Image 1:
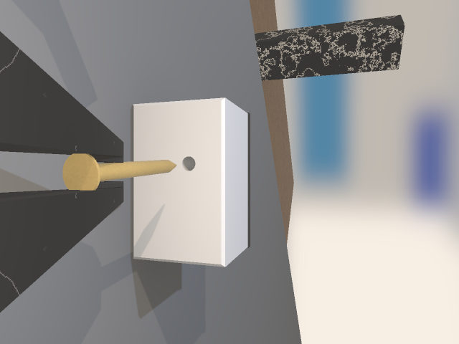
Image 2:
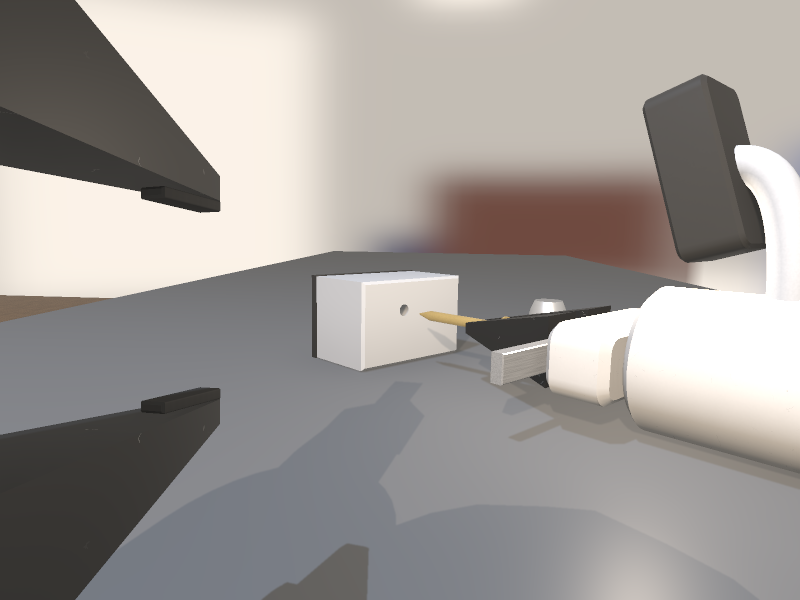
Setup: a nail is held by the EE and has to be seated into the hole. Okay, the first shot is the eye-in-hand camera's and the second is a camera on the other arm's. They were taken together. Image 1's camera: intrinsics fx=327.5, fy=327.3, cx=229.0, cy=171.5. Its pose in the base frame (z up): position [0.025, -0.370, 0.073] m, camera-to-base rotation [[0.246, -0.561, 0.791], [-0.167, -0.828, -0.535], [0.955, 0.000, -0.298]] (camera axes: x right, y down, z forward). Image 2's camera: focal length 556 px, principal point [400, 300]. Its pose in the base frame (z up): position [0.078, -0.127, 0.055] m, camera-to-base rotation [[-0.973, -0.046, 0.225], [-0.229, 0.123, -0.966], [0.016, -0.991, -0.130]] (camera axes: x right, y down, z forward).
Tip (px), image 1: [175, 165]
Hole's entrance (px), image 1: [188, 163]
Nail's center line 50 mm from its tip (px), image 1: [102, 172]
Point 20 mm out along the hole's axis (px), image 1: [169, 162]
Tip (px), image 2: [419, 313]
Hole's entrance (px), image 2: [404, 310]
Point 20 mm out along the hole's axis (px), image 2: [427, 314]
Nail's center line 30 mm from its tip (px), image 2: [460, 320]
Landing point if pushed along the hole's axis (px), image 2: [405, 311]
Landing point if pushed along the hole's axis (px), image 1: [187, 165]

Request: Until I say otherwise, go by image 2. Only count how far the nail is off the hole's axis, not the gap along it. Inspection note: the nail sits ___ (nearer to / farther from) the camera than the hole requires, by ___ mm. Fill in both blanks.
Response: Farther from, 1.2 mm

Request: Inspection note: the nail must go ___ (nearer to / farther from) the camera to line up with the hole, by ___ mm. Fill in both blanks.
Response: Nearer to, 1.2 mm

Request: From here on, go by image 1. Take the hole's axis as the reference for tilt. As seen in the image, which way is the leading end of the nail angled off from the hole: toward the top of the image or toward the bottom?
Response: top
